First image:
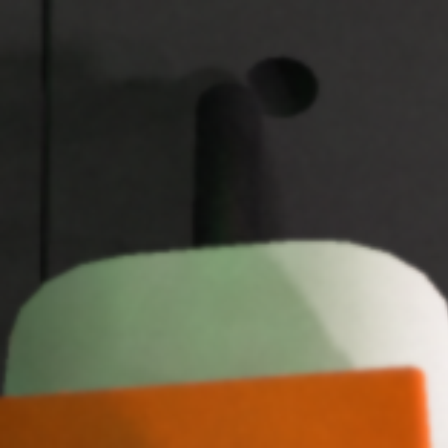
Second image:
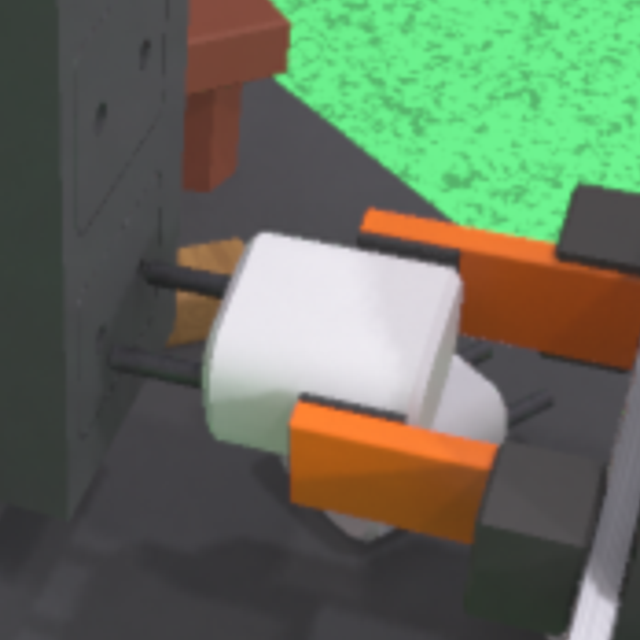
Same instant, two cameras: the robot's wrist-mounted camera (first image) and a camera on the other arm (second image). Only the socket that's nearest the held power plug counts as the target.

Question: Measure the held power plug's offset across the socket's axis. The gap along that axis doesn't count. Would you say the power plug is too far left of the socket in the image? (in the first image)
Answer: Yes
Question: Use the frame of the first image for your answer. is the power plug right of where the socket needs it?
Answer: no
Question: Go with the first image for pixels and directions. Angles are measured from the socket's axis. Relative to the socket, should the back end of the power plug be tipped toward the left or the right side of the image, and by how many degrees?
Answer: Toward the left side, 2 degrees
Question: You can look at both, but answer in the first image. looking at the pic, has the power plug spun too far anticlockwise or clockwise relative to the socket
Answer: anticlockwise
